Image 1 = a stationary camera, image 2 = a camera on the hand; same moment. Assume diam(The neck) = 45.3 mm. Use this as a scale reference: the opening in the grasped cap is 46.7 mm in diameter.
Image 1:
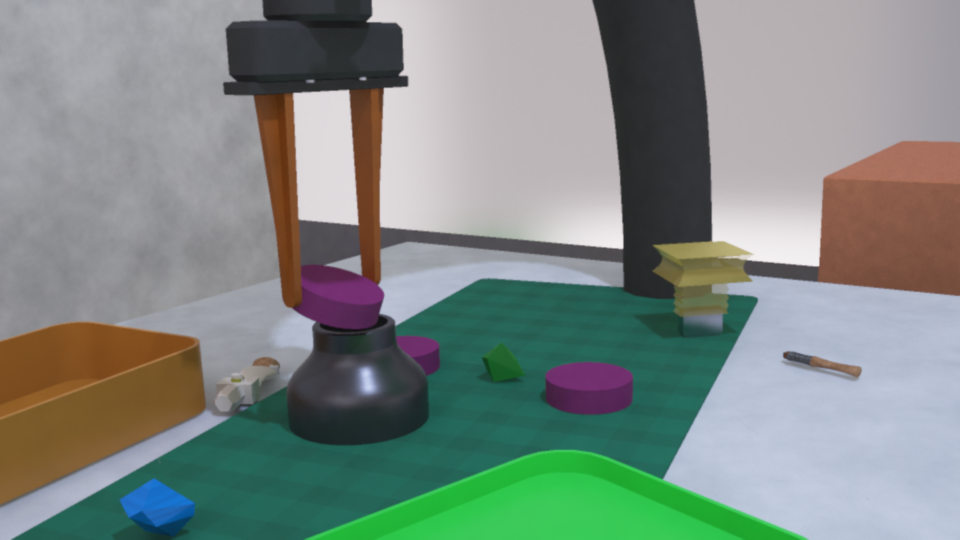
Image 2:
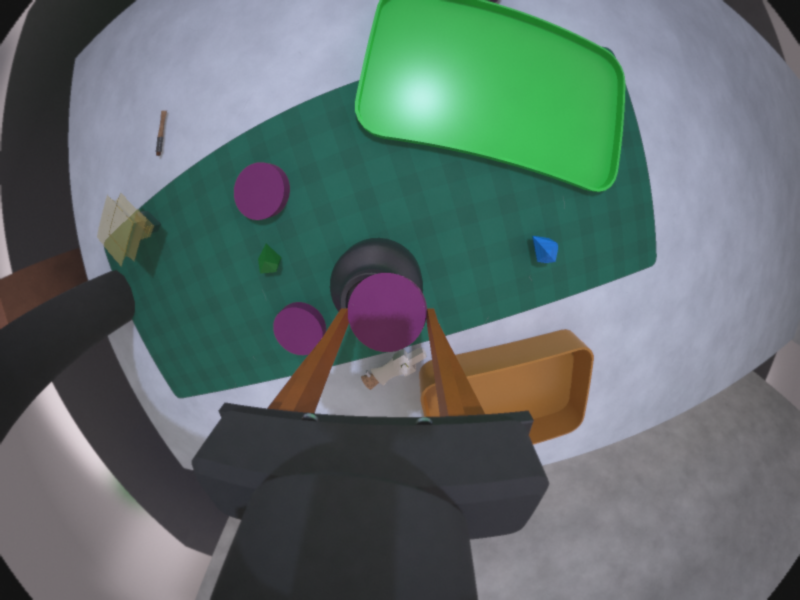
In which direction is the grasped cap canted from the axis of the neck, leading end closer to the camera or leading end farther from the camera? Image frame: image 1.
Farther

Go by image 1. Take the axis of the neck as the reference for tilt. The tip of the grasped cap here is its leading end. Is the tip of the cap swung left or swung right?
It's swung left.

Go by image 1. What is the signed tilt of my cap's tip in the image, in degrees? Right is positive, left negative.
-18°

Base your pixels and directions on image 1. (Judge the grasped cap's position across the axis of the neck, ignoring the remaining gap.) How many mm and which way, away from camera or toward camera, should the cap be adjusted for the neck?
8.4 mm away from the camera.

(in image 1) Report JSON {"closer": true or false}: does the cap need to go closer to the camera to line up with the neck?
{"closer": false}
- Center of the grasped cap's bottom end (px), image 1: [332, 308]
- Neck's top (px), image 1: [353, 322]
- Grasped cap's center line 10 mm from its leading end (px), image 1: [336, 291]
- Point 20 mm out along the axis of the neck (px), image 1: [351, 287]
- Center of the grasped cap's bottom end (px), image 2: [389, 311]
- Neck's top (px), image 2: [371, 304]
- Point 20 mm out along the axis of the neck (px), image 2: [367, 315]
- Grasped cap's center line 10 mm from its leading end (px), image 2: [386, 312]
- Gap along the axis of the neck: 11.2 mm
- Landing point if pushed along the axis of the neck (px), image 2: [390, 304]
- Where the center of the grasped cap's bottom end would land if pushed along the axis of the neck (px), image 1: [333, 328]
